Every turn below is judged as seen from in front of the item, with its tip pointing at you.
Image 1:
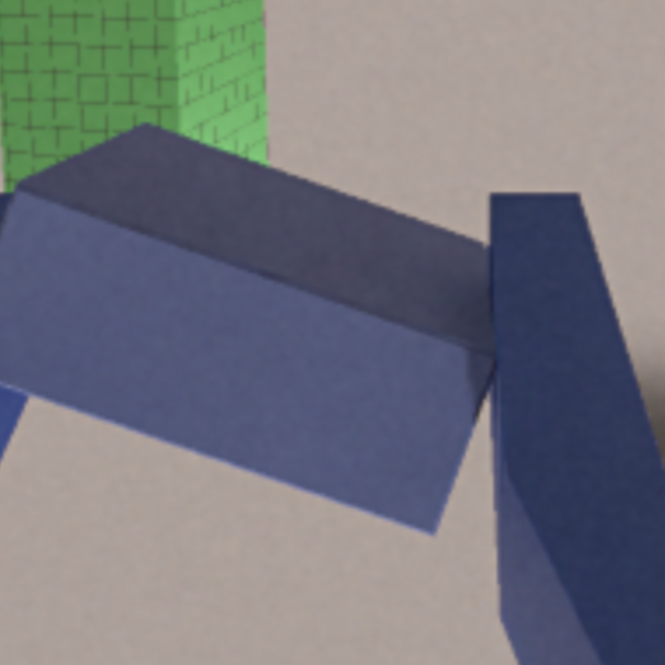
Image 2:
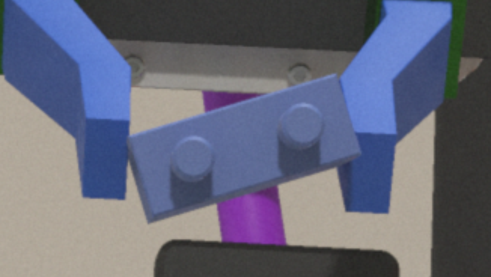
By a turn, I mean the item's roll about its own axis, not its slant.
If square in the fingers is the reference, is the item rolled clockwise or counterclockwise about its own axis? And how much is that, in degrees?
20 degrees counterclockwise
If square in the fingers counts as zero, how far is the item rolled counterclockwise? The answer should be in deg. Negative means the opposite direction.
20
